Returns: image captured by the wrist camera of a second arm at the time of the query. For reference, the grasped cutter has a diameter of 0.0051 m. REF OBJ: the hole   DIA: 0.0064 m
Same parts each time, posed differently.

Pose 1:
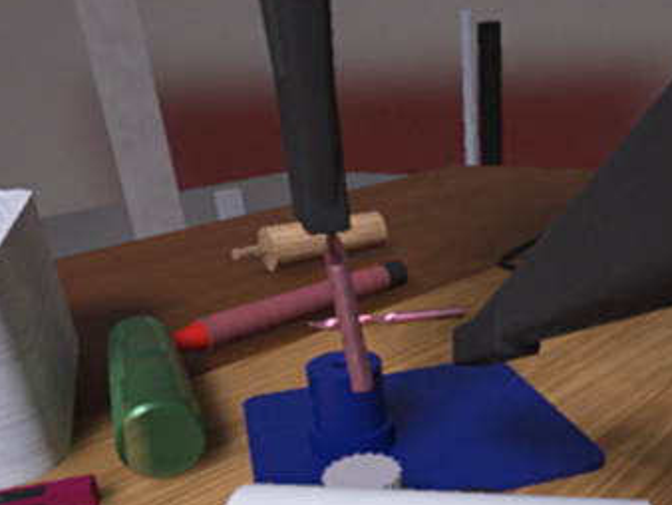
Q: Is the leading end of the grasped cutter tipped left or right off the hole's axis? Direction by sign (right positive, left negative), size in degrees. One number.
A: 5

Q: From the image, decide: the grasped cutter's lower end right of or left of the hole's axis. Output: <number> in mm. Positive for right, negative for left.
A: 4

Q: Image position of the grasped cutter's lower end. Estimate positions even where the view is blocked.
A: [363, 389]

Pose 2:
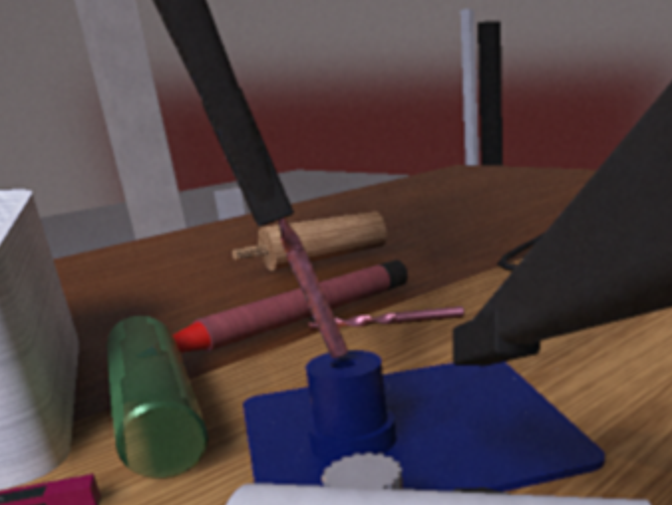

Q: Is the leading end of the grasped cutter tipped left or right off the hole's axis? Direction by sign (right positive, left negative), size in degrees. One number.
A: 15

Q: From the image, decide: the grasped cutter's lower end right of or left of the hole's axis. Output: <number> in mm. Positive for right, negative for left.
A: -1

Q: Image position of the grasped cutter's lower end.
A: [340, 355]

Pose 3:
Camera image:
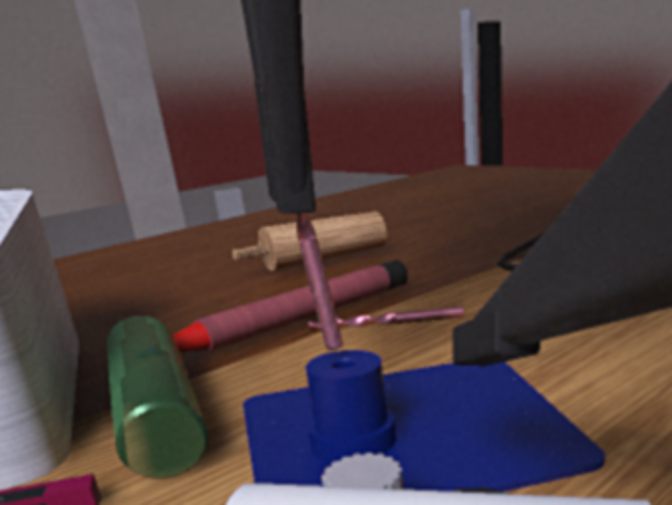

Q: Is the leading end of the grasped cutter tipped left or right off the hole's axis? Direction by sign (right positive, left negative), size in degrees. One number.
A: 6

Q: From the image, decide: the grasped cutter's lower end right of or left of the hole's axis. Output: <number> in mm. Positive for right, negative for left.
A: -2

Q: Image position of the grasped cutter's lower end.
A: [335, 347]

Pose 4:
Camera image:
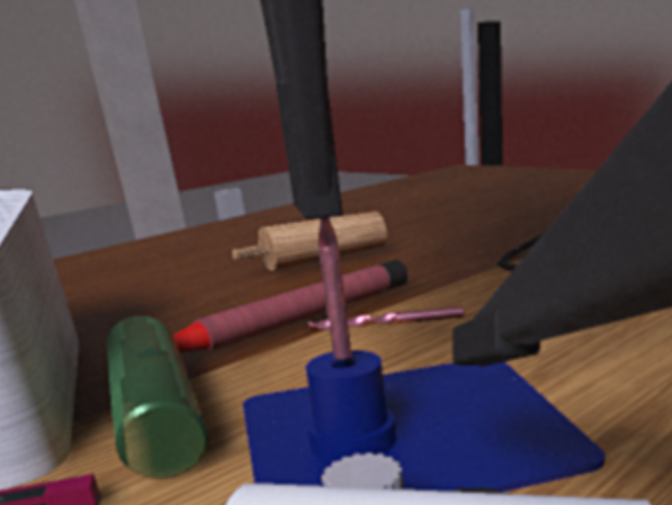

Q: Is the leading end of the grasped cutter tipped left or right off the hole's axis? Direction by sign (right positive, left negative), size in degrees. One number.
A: 0

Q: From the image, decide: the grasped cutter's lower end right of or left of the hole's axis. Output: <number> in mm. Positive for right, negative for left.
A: 0

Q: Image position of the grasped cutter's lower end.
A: [342, 357]

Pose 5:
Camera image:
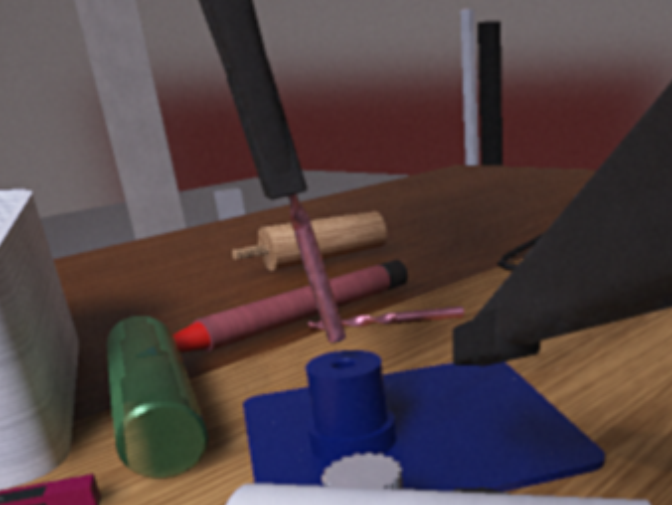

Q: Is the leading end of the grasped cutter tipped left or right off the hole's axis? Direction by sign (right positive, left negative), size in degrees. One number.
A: 10

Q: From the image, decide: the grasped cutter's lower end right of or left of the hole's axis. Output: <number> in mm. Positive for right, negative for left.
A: -1

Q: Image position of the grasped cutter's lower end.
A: [337, 340]
